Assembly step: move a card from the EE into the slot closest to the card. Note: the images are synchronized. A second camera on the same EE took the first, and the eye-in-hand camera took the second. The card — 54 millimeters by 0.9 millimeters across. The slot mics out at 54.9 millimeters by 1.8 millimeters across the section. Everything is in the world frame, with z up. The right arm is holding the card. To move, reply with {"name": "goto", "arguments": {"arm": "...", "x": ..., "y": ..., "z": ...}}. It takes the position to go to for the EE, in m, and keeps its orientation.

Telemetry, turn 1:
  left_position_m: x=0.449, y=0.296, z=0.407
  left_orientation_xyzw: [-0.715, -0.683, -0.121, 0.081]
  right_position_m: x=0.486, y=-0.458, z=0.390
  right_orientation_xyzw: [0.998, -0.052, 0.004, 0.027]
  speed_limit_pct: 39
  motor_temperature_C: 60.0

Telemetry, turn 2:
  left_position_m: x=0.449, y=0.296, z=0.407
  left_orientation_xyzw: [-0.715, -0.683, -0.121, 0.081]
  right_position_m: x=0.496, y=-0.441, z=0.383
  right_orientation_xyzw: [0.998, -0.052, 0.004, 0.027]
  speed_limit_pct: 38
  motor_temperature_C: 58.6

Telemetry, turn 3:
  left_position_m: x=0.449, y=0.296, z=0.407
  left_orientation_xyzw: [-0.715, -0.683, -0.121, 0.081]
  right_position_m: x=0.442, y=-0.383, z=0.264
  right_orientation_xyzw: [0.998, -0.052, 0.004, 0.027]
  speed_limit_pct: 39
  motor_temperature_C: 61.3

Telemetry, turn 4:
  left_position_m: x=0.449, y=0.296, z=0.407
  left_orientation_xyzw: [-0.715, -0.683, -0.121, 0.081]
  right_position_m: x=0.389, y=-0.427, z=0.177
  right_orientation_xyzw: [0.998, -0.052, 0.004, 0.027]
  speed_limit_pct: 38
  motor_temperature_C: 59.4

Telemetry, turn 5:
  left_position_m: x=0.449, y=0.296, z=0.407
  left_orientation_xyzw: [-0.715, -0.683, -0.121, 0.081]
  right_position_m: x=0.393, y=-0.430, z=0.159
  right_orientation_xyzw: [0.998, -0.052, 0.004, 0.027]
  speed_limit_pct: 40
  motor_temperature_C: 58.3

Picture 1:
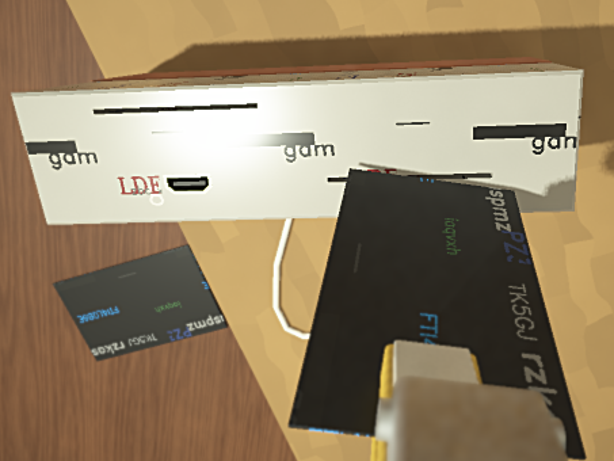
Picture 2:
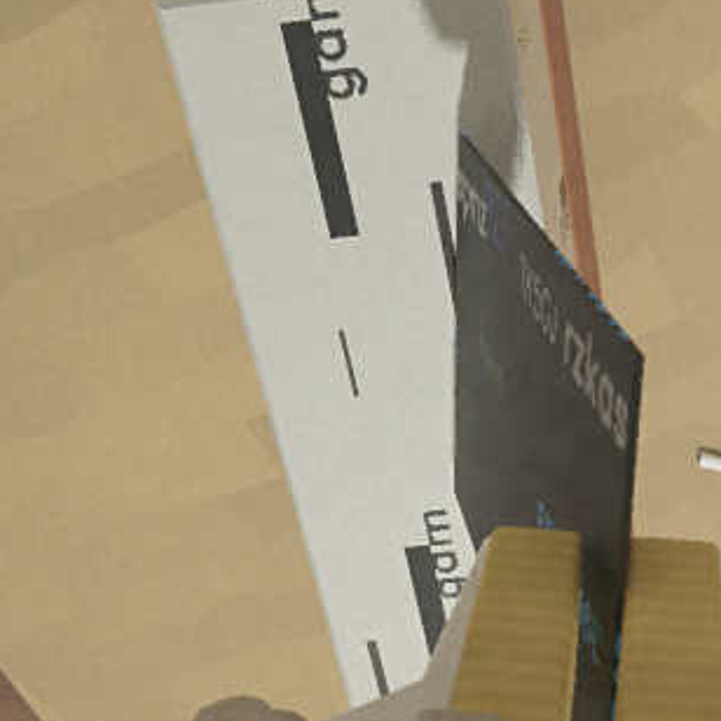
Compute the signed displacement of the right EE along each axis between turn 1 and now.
x=-0.093, y=0.028, z=-0.231
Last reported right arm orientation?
[0.998, -0.052, 0.004, 0.027]
